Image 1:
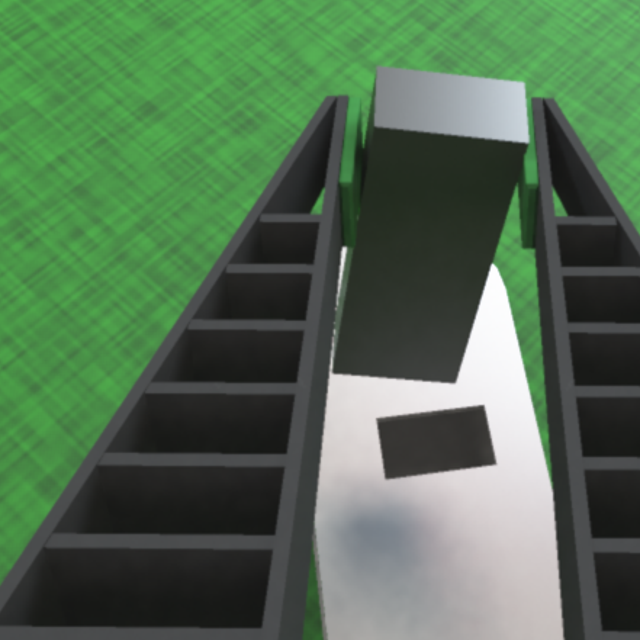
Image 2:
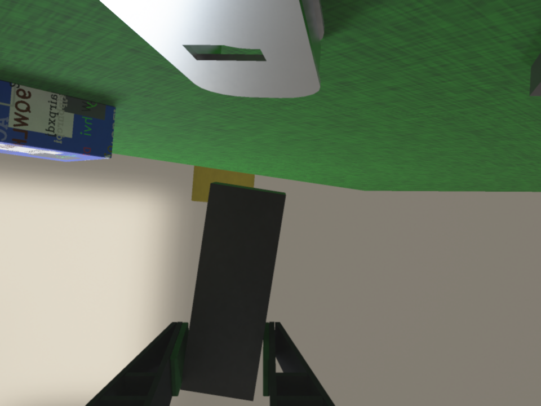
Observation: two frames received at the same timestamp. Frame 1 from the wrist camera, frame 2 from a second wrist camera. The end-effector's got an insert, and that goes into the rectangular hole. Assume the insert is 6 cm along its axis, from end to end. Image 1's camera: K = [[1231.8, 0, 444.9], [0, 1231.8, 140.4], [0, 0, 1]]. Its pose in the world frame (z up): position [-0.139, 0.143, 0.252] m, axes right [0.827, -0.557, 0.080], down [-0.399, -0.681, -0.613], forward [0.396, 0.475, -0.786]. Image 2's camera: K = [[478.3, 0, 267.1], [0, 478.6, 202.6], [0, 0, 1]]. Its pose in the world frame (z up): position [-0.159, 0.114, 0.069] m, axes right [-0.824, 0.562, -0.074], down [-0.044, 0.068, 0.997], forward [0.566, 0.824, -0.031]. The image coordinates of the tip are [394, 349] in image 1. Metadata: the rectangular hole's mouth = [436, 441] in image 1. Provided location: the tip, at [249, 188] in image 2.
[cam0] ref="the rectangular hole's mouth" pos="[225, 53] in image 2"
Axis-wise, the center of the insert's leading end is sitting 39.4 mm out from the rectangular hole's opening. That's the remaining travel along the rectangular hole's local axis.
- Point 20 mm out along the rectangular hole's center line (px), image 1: [443, 396]
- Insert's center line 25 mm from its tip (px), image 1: [415, 260]
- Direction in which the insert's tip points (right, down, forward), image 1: [-0.16, 0.69, 0.71]
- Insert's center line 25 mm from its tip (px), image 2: [236, 271]
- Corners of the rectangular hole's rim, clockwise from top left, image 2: [181, 44], [258, 45], [266, 61], [196, 60]
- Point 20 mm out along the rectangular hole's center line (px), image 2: [220, 120]
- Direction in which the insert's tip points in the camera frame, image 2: [0.15, -0.99, -0.08]
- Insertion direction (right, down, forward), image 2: [0.07, -1.00, 0.03]
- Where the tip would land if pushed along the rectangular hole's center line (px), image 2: [259, 54]
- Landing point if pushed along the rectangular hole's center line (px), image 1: [385, 444]

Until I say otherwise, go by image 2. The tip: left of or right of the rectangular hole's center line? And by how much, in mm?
10 mm right

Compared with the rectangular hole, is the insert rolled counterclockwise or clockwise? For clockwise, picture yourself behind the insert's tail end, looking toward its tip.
Clockwise

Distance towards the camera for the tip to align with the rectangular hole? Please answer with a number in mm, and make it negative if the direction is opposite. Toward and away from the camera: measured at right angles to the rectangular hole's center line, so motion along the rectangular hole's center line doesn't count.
-2

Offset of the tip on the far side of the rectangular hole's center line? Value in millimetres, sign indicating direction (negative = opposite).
-2

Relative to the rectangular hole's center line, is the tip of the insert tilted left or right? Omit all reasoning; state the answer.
Right

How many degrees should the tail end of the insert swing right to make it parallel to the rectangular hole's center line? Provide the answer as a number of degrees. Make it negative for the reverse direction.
+4

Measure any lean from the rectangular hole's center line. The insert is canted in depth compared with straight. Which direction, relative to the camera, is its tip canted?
Toward the camera

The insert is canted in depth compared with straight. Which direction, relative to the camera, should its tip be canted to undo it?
Away from the camera

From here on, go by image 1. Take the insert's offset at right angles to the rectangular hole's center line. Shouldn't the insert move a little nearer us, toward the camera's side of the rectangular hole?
No

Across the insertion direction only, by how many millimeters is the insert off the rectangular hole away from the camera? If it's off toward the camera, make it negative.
-2 mm

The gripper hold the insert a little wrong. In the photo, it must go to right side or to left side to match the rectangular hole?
Right side

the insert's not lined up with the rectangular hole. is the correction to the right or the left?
to the right
